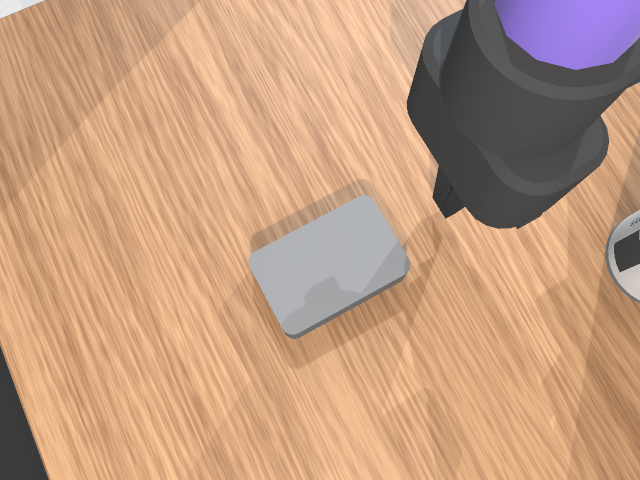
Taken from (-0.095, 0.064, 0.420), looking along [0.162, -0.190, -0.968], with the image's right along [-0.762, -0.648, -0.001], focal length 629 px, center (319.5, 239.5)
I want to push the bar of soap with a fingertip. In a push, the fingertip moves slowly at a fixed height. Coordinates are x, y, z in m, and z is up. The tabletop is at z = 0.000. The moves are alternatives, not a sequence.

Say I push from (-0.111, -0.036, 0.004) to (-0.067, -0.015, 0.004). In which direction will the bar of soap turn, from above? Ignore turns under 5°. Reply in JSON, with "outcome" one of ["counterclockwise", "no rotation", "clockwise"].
{"outcome": "counterclockwise"}

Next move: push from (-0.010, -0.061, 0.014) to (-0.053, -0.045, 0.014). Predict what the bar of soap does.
It slides, and turns clockwise by about 25° (seen from above).

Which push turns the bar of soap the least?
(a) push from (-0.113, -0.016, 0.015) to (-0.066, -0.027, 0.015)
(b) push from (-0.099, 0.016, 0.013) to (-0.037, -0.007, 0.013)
(b)
